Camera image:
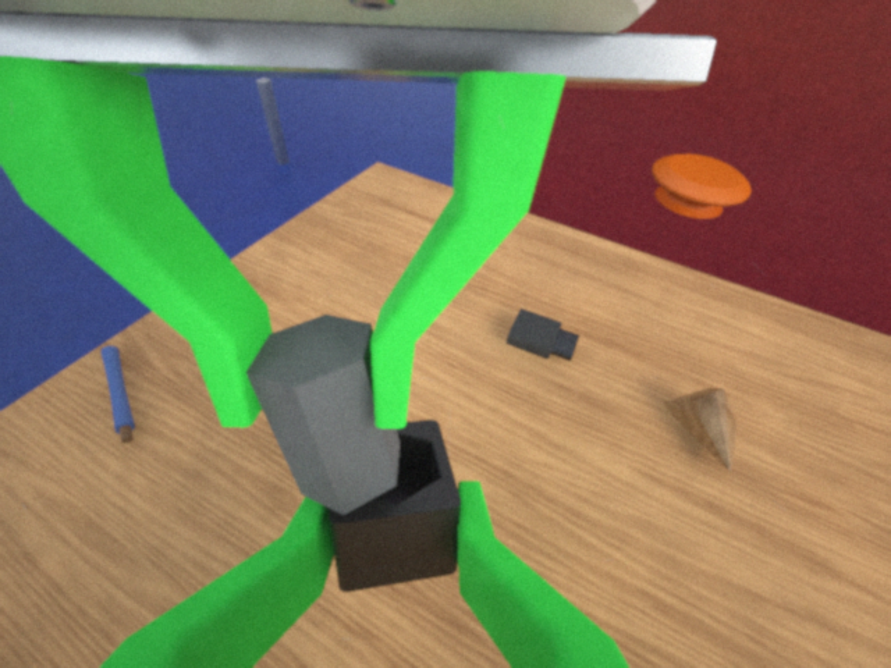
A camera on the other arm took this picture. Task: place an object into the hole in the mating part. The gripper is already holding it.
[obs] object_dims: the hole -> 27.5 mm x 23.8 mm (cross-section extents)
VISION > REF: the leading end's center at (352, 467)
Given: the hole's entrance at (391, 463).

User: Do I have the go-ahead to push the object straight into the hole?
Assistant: No. Swing the object's rear end 9° right and 6° away from the camera, pivoting on its leading end. Roll it 10° counterclockwise, as seen from its rear end. Move the object 10.0 mm right and 2.5 mm away from the camera. Then slide it straight in.
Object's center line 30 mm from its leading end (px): (321, 374)
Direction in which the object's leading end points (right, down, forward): [0.11, 0.84, 0.53]
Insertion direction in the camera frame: [-0.02, 0.90, 0.43]
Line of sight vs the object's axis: 43°
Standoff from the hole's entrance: 2.5 mm
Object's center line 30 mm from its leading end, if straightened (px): (343, 364)
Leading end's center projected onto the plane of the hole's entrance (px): (353, 475)
